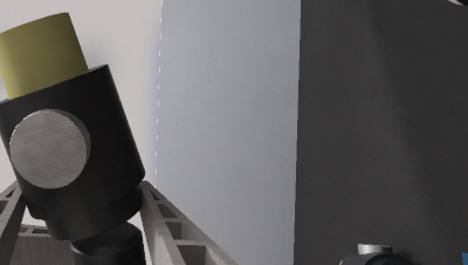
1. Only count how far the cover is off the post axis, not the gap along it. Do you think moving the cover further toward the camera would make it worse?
No

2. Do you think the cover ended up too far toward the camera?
No

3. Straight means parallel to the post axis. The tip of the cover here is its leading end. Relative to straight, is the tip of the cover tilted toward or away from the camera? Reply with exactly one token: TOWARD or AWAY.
TOWARD

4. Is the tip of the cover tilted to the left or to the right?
The tip is tilted to the right.

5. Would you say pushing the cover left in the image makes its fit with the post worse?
Yes
